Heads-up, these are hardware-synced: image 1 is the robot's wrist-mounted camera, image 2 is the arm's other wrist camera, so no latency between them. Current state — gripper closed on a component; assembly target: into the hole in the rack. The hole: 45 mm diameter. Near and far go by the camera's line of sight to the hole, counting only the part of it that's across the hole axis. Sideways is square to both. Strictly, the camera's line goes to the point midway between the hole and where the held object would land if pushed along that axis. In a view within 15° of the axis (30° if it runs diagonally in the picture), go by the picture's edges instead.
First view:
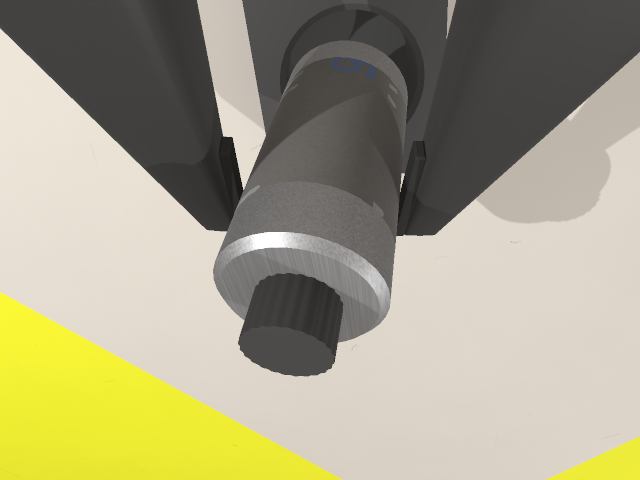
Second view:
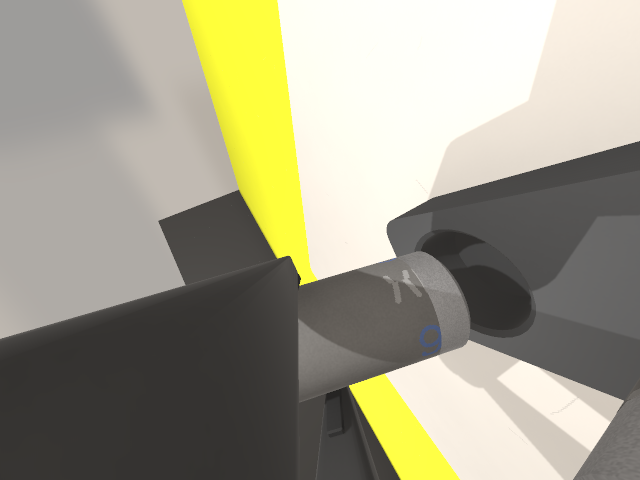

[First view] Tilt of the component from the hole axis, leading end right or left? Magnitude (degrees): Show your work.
Leading end at (347, 95)
50 mm back along its center line: (321, 204)
If it were straight, that would be at (355, 160)
The difference has a component of 41.3 px left
At about 4.21 px/mm, that's 41.3 / 4.21 = 9.8 mm
Its rear end leans asin(9.8 / 50) = 11° that way, so its leading end points right
Answer: Right, 11°

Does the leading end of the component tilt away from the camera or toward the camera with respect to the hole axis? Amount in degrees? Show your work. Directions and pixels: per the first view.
Leading end at (347, 95)
50 mm back along its center line: (321, 204)
If it were straight, that would be at (355, 160)
The difference has a component of 42.9 px away from the camera
At about 3.8 px/mm, that's 42.9 / 3.8 = 11.3 mm
Its rear end leans asin(11.3 / 50) = 13° that way, so its leading end points toward the camera
Answer: Toward, 13°

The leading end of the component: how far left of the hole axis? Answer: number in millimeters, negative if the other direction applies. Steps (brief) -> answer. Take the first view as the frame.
Leading end at (347, 95), hole at (351, 83)
Gap along the axis ≈ 13.7 mm
Pushed straight in, it lands at (346, 83)
Its miss has a component of 5.6 px left
Scale that way ≈ 2.96 px/mm
Offset = 5.6 / 2.96 = 1.9 mm
Answer: 1.9
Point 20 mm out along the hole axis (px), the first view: (354, 101)
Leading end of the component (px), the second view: (437, 295)
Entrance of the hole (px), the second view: (461, 282)
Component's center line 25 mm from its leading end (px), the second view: (377, 314)
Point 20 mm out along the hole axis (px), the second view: (427, 308)
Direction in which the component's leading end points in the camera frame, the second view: [0.96, -0.26, 0.09]
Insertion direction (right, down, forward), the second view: [0.84, -0.44, 0.31]
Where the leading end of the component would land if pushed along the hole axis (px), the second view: (459, 278)

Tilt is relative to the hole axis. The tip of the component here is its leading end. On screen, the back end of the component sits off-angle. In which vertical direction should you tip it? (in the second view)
Down
